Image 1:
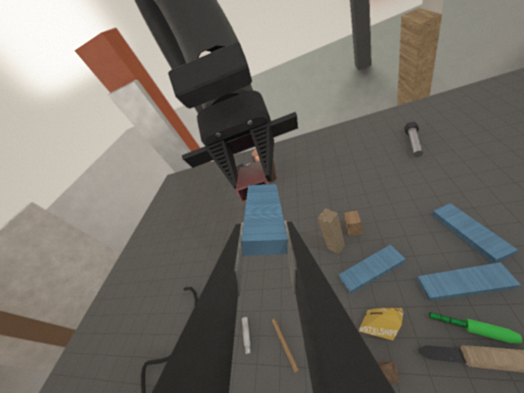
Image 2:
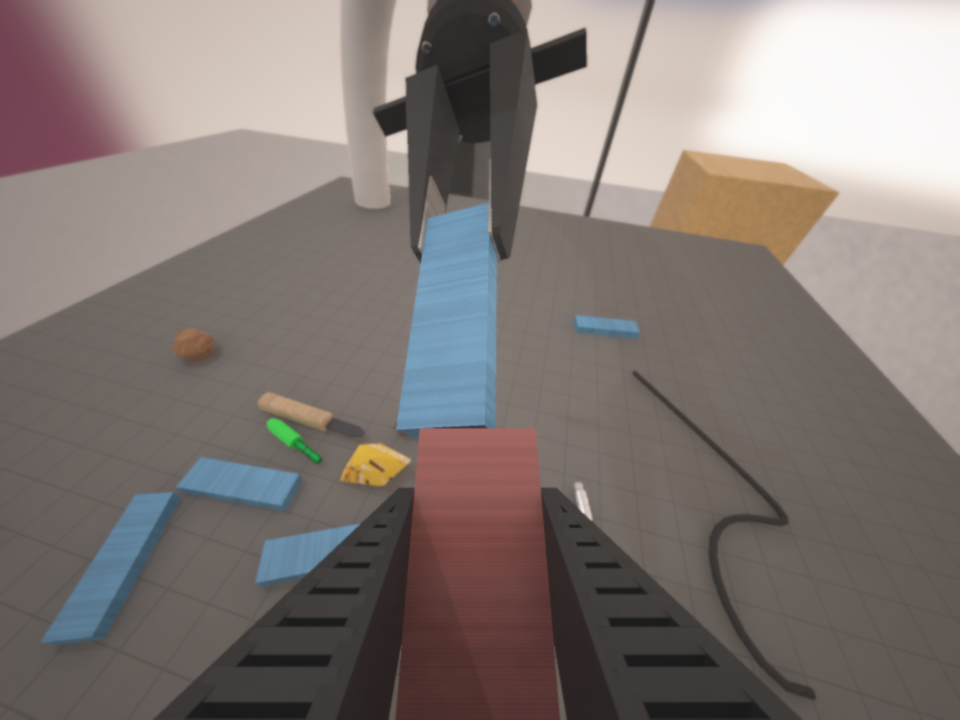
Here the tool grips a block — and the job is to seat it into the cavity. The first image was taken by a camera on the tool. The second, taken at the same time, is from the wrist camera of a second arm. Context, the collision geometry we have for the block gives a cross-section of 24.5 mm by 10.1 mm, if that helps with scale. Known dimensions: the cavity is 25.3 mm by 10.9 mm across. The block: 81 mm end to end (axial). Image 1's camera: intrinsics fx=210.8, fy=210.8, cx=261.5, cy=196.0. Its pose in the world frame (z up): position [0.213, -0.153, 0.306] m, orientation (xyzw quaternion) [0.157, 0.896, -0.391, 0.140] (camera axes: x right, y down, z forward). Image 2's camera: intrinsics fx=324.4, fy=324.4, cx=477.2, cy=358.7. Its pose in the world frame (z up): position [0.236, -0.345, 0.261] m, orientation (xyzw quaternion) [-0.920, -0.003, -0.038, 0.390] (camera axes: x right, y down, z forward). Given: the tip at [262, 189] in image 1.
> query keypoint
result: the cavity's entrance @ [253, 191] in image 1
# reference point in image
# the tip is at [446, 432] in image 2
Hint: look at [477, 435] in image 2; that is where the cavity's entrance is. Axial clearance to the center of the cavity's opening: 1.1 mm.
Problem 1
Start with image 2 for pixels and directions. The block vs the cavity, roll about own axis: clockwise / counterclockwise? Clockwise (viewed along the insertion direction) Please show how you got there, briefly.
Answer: Across its tip, its midline runs from [405, 434] to [490, 430]
Matched to the cavity, that would run from [400, 431] to [491, 434]
So it's rolled about 18° clockwise
=> clockwise
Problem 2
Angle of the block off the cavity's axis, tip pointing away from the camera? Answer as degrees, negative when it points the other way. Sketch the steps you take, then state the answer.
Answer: Tip at [446, 432]
50 mm back along its center line: [457, 285]
If it were straight, that would be at [452, 286]
The difference has a component of 1.1 px closer to the camera
At about 1.96 px/mm, that's 1.1 / 1.96 = 0.6 mm
Its tail end leans asin(0.6 / 50) = 1° that way, so its tip points farther from the camera
=> +1
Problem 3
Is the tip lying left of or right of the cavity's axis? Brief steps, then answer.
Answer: Tip at [446, 432], cavity at [477, 435]
Gap along the axis ≈ 1.1 mm
Pushed straight in, it lands at [445, 436]
Its miss has a component of 31.8 px left
Scale that way ≈ 3.79 px/mm
Offset = 31.8 / 3.79 = 8.4 mm
=> left
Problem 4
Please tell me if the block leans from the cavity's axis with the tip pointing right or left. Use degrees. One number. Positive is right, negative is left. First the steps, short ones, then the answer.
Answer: Tip at [446, 432]
50 mm back along its center line: [457, 285]
If it were straight, that would be at [452, 286]
The difference has a component of 4.7 px right
At about 2.96 px/mm, that's 4.7 / 2.96 = 1.6 mm
Its tail end leans asin(1.6 / 50) = 2° that way, so its tip points left
=> -2
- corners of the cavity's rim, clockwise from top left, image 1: [237, 190], [264, 181], [268, 192], [242, 201]
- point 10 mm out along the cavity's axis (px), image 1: [253, 196]
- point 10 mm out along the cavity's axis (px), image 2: [477, 399]
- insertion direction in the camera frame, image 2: [0.00, 0.88, -0.47]
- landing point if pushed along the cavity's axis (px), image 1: [262, 189]
